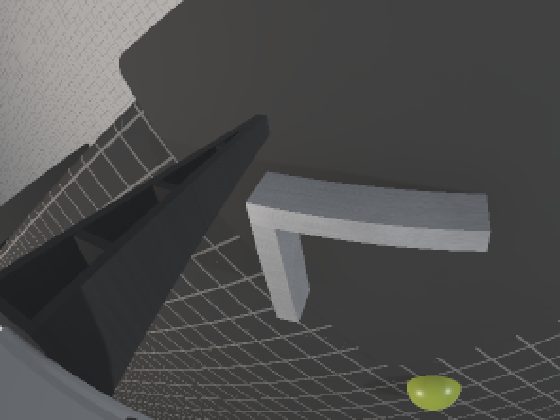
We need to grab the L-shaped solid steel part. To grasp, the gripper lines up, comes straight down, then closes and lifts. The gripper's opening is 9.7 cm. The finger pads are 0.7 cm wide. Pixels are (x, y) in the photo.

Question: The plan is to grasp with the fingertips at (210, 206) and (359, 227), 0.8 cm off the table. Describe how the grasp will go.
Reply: It's held firmly, and lifts cleanly.
